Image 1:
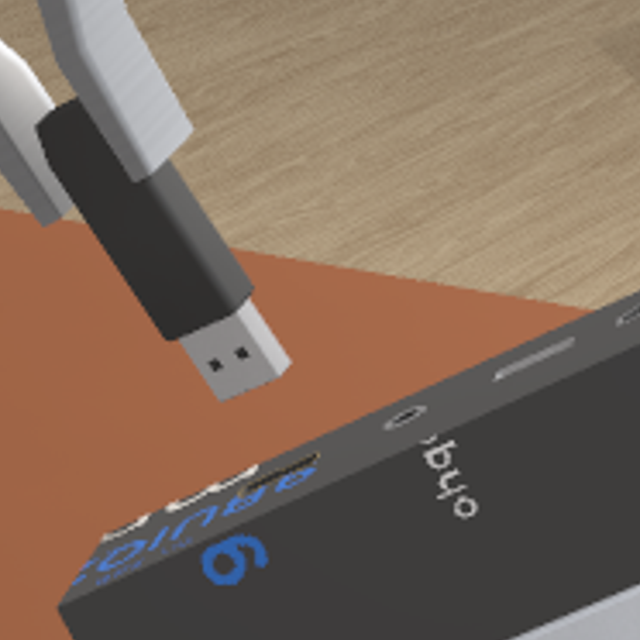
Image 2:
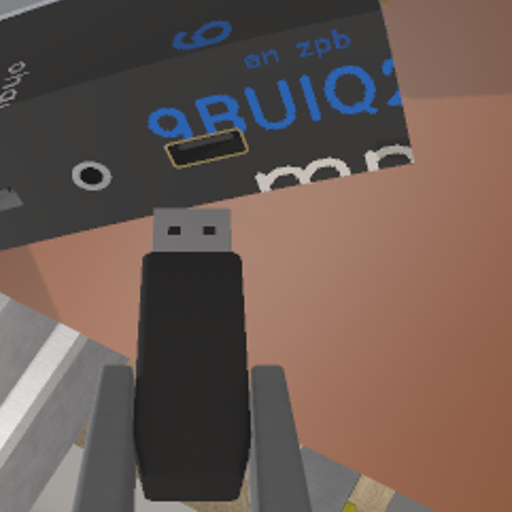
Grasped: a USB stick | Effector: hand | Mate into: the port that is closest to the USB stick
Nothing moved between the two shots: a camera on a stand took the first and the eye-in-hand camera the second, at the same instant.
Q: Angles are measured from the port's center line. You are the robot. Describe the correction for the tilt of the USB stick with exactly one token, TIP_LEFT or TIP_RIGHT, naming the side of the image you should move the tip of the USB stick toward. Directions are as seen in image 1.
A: TIP_LEFT
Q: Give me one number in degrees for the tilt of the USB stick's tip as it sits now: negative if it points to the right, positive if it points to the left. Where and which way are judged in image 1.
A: -5°
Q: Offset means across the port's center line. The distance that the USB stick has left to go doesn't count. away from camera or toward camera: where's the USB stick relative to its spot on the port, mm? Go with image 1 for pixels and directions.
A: away from camera, 1.4 mm
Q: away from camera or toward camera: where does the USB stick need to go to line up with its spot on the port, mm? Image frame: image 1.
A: toward camera, 1.4 mm
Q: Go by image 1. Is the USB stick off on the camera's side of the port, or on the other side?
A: the other side
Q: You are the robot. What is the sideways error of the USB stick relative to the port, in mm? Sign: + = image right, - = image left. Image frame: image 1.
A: +3.5 mm
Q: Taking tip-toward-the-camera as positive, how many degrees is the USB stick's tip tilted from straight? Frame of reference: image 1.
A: -3 degrees
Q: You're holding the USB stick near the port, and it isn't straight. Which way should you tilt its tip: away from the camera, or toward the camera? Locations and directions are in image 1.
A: toward
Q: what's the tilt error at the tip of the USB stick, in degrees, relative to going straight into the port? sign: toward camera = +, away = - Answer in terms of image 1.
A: -3°
